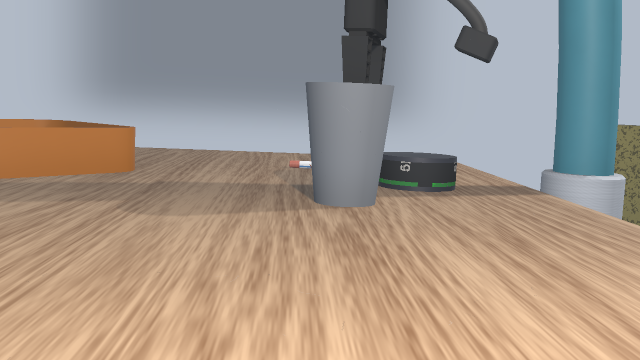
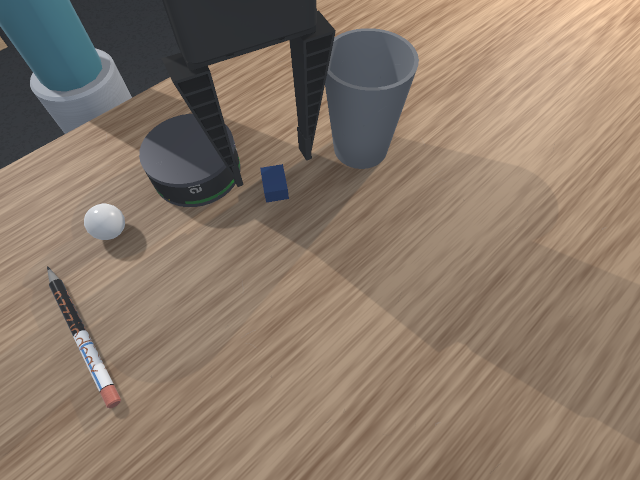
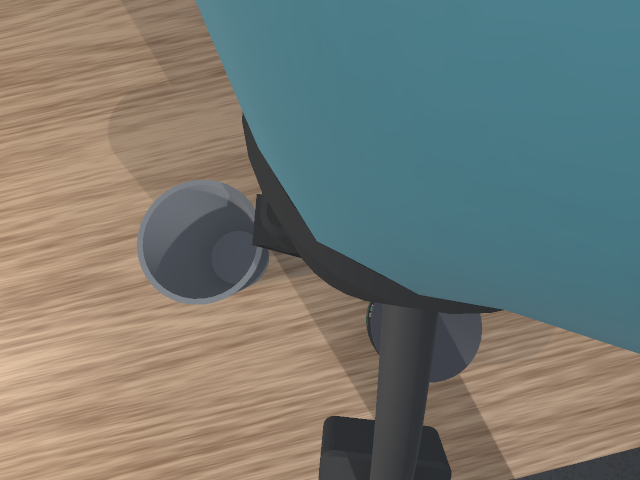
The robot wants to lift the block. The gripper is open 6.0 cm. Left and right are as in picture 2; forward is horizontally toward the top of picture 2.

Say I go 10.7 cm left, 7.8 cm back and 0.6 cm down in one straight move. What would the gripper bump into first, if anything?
Nothing
